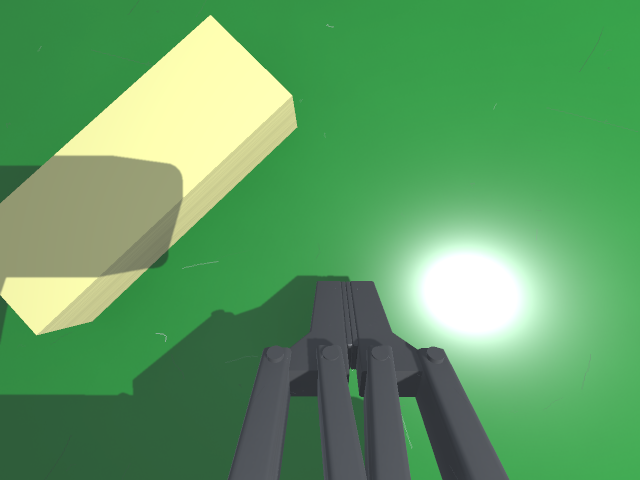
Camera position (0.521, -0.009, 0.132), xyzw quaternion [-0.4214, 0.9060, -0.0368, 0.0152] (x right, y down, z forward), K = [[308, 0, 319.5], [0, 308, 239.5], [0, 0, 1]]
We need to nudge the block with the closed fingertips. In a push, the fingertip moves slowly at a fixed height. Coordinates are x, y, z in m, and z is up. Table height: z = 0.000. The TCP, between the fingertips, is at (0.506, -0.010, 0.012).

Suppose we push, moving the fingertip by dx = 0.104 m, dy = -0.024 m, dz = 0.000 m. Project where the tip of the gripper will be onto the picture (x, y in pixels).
(223, 58)

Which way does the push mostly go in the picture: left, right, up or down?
up

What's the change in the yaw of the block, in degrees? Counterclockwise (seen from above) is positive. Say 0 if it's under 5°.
35
